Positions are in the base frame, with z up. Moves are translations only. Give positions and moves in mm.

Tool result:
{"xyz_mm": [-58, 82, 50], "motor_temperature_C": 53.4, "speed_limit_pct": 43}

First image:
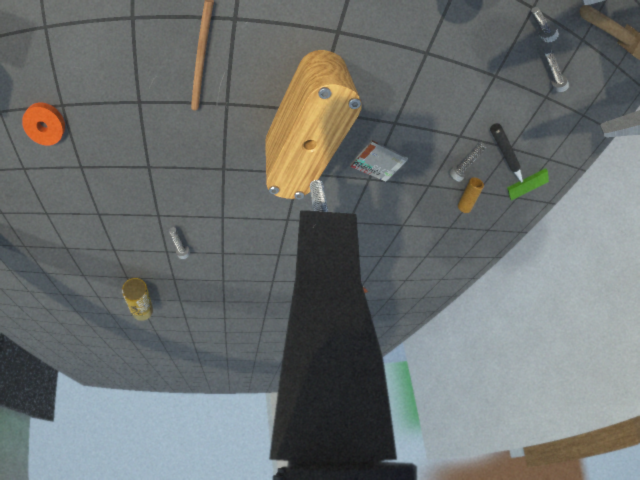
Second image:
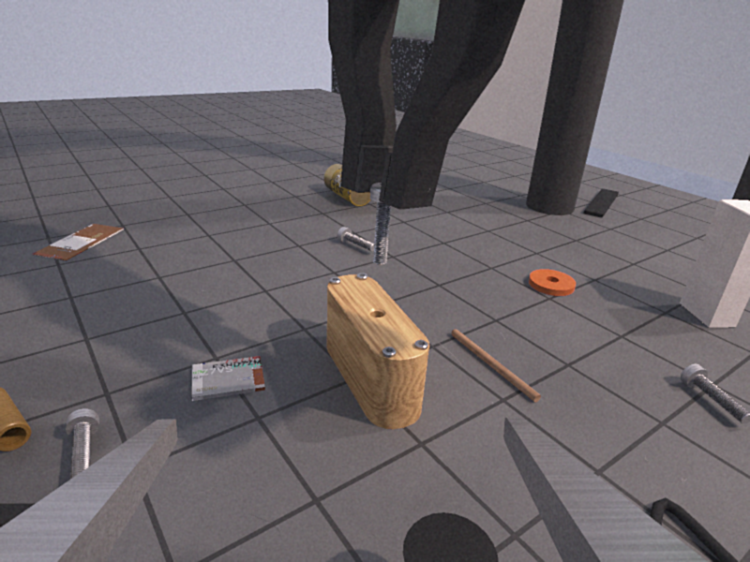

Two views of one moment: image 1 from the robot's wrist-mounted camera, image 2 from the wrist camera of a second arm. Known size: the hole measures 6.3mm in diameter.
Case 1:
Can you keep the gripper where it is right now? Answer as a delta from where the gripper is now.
[0, 0, 0]
